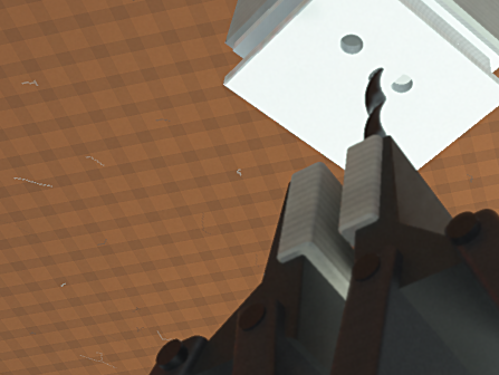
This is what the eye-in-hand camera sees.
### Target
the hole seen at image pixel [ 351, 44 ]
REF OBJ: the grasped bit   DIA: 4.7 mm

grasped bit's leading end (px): [375, 74]
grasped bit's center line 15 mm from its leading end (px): [375, 118]
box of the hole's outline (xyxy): [339, 34, 363, 54]
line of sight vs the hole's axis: 32°
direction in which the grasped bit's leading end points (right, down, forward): [-0.05, -0.63, 0.78]
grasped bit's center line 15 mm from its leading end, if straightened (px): [374, 116]
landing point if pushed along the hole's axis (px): [376, 50]
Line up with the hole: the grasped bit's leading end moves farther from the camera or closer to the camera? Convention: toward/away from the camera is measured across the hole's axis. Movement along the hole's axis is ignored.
closer
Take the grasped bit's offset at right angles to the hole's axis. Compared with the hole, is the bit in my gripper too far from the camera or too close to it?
It's too far from the camera.
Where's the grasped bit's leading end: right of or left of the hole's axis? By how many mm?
right, 5.7 mm
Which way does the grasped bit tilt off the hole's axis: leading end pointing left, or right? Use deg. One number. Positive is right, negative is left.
-1
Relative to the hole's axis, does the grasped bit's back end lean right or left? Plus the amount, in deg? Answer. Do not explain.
right, 1°
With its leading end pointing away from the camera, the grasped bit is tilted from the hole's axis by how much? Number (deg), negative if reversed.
-2
